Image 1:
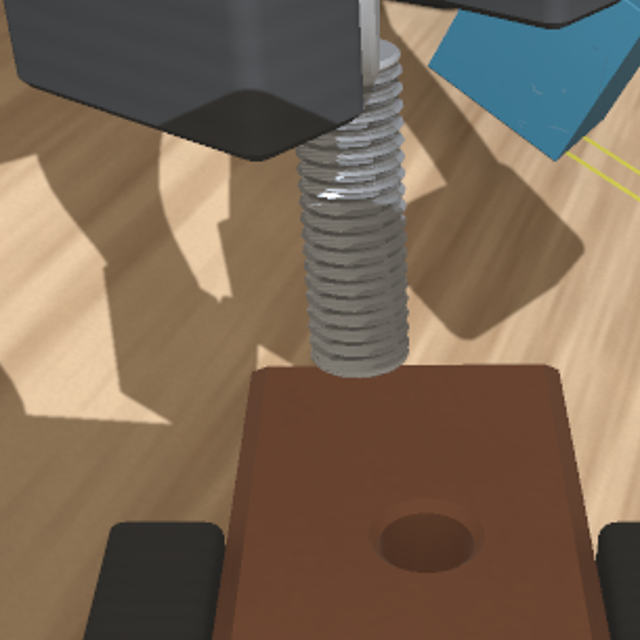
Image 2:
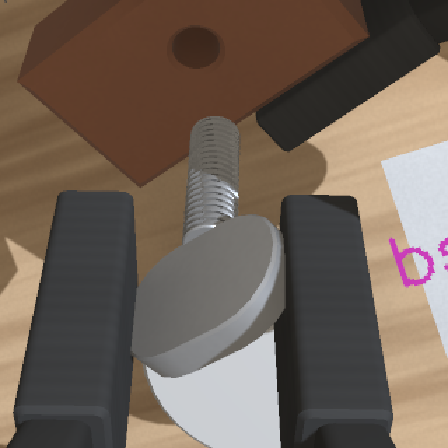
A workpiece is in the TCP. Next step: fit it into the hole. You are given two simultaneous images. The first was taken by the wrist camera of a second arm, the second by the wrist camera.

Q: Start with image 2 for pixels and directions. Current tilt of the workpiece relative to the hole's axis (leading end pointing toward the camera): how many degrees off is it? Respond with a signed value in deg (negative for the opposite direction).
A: 3
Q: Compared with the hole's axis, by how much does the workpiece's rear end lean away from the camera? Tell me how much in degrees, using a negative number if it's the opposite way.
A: 3
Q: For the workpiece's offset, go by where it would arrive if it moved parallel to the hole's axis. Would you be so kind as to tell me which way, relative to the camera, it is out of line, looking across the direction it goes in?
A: Away from the camera
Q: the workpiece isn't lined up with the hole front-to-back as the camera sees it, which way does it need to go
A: forward, toward the camera
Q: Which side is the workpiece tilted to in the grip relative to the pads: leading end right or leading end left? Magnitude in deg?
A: Right, 2°
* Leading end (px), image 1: [360, 355]
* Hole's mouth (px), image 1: [426, 534]
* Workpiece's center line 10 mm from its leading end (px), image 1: [352, 196]
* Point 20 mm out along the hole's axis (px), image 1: [428, 260]
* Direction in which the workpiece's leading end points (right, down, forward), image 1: [0.02, 0.84, 0.54]
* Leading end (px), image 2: [215, 134]
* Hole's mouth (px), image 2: [195, 51]
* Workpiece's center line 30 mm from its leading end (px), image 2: [205, 339]
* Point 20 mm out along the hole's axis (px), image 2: [192, 145]
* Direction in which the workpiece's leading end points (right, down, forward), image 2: [0.03, -0.65, 0.76]
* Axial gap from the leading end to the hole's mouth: 14 mm
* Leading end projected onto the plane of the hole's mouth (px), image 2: [215, 71]
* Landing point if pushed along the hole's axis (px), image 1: [365, 535]
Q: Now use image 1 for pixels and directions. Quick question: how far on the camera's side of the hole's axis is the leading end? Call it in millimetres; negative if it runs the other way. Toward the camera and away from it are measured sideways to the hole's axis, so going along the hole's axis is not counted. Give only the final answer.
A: 0
